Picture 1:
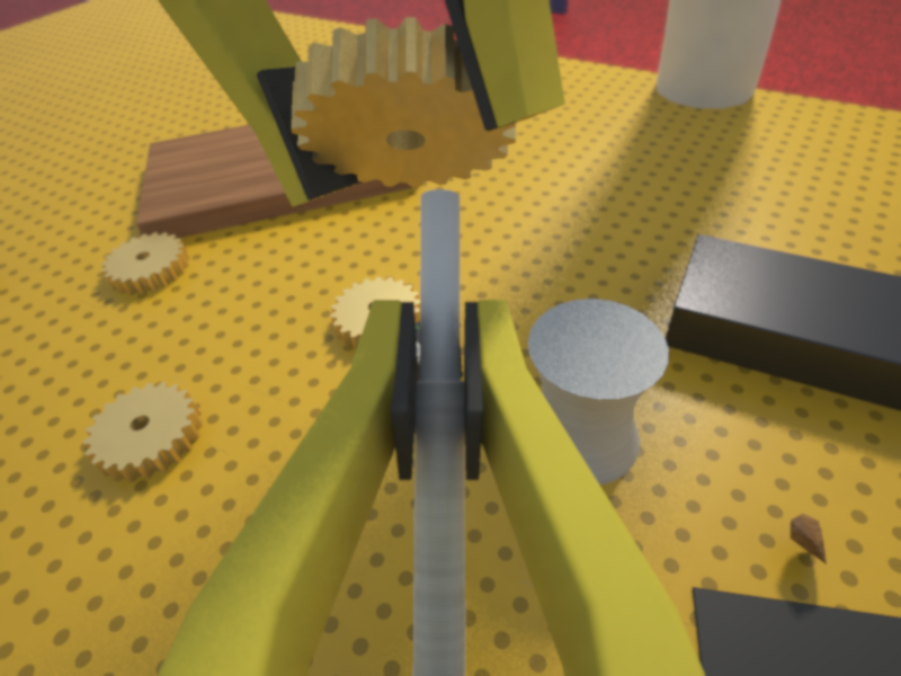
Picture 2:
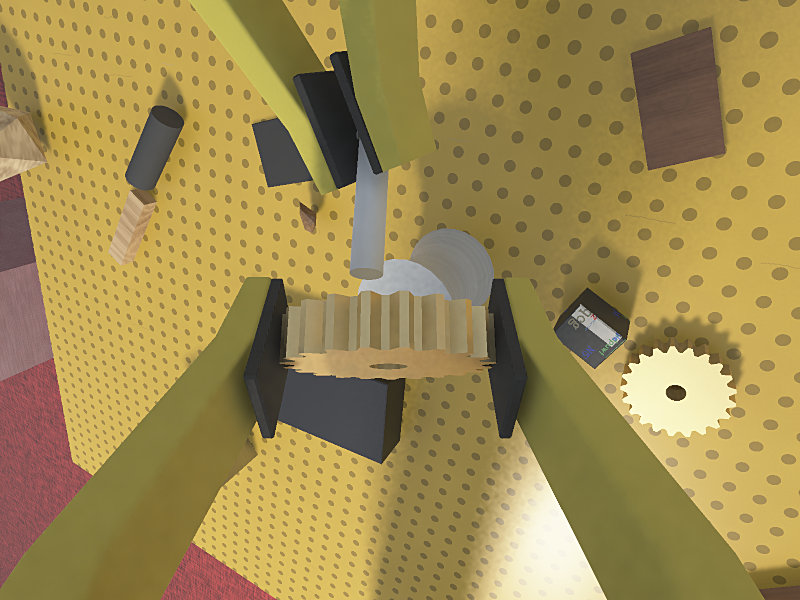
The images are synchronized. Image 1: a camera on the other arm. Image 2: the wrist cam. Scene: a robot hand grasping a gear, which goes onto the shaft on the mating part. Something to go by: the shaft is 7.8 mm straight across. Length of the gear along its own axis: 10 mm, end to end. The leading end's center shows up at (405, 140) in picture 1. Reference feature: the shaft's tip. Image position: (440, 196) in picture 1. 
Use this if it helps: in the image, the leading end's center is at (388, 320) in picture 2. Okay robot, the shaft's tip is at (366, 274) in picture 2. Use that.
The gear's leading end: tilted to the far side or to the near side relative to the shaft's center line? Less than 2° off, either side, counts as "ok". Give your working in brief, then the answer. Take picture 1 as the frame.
Leading end at (405, 140)
10 mm back along its center line: (406, 95)
If it were straight, that would be at (406, 93)
The difference has a component of 1.4 px to the far side
At about 2.63 px/mm, that's 1.4 / 2.63 = 0.5 mm
Its tail end leans asin(0.5 / 10) = 3° that way, so its leading end points to the near side
So: Near side
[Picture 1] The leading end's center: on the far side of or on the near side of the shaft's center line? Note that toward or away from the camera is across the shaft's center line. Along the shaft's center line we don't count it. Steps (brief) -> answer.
Picture 1: leading end at (405, 140), shaft at (440, 196)
Picture 2: leading end at (388, 320), shaft at (366, 274)
Let g be the gap along the axis, d the offset away from picture 1's camera, and s the offset to the right in picture 1
s ≈ -7.0 mm
In picture 1 it looks 11.0 mm out along the axis: 0.94 g - 0.35 d - 0.01 s = 11.0
In picture 2 it looks 5.4 mm across the axis (right is positive): 0.7 d - 0.71 s = 5.4
Solving: g = 11.9 mm, d = 0.6 mm
So: Far side
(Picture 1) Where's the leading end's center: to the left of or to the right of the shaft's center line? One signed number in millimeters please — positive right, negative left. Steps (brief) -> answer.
Leading end at (405, 140), shaft at (440, 196)
Gap along the axis ≈ 11.9 mm
Pushed straight on, it lands at (405, 197)
Its miss has a component of 35.0 px left
Scale that way ≈ 5.01 px/mm
Offset = 35.0 / 5.01 = 7.0 mm
So: -7.0
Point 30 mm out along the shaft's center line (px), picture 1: (440, 56)
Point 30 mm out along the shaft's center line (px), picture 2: (357, 406)
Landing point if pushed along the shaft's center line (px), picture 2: (391, 268)
